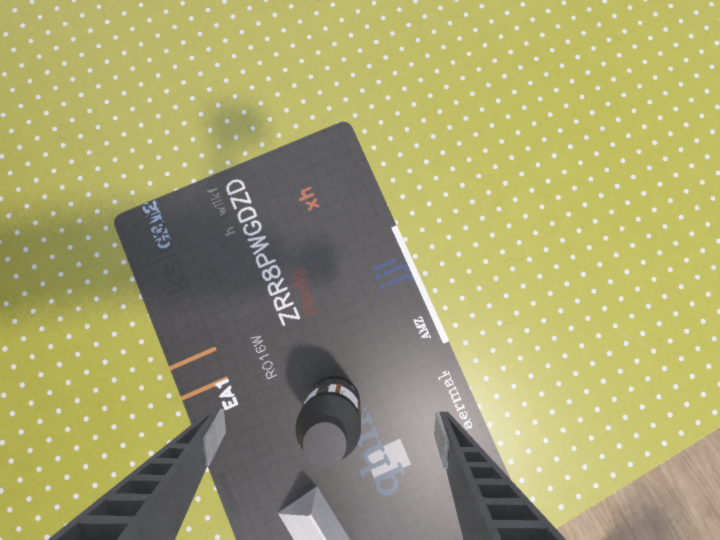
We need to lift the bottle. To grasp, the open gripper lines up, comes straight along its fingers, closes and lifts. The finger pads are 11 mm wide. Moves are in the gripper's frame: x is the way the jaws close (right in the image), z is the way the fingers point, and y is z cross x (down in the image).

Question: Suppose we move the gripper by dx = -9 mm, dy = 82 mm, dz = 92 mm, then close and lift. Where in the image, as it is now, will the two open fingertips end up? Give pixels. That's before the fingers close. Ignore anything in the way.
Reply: (267, 435) and (387, 436)

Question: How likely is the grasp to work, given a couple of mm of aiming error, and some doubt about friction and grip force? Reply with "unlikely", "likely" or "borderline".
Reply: likely

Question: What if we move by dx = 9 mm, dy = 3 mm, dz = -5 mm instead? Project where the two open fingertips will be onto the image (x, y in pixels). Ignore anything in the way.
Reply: (245, 435) and (460, 438)

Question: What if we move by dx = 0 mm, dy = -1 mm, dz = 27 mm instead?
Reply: (245, 379) and (423, 382)
